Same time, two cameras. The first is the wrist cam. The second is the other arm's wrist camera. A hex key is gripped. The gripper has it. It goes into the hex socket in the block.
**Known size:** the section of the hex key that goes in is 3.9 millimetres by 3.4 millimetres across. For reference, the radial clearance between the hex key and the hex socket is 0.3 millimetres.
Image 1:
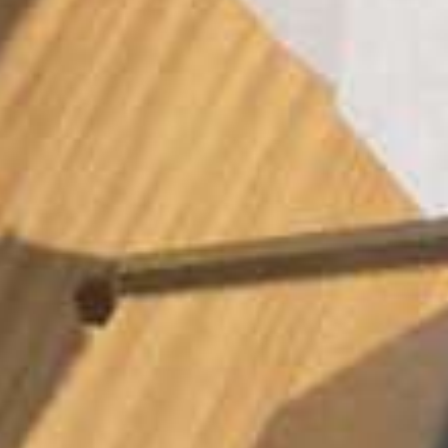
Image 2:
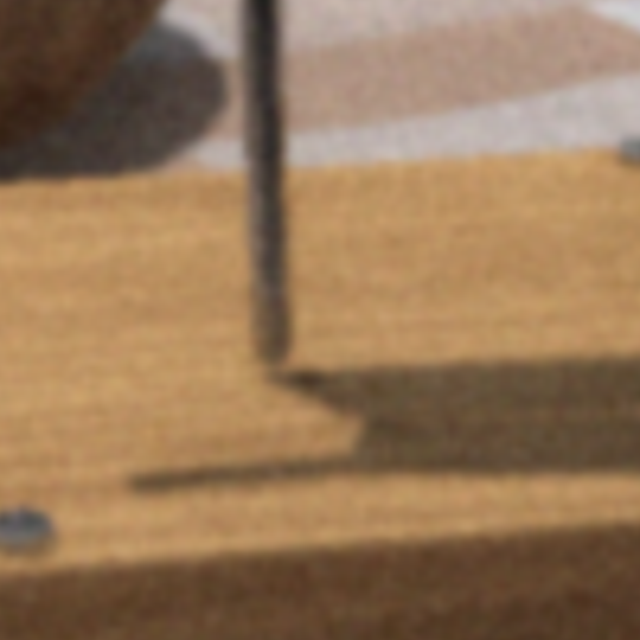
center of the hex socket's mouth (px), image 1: (95, 301)
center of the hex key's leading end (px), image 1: (129, 277)
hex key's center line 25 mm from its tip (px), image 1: (392, 248)
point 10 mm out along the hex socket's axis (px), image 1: (183, 278)
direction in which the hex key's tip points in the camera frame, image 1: [-0.83, 0.11, 0.55]
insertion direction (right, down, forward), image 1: [-0.75, 0.21, 0.63]
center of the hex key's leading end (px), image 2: (273, 359)
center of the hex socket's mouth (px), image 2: (307, 375)
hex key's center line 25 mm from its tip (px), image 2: (263, 74)
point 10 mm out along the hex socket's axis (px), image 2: (306, 269)
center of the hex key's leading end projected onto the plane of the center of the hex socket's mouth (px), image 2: (273, 374)
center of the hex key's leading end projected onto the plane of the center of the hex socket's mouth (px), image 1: (117, 281)

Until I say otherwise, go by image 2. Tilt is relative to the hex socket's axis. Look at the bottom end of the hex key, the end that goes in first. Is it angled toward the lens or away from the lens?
toward

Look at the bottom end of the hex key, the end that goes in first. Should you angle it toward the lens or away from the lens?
away

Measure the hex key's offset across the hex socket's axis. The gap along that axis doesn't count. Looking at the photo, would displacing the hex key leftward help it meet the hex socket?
No

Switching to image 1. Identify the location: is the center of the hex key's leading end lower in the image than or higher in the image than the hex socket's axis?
higher

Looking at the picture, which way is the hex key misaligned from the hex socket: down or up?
Up

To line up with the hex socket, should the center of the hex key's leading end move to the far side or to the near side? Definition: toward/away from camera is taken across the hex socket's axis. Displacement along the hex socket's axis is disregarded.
near side

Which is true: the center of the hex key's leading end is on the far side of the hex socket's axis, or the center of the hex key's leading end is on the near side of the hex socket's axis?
far side
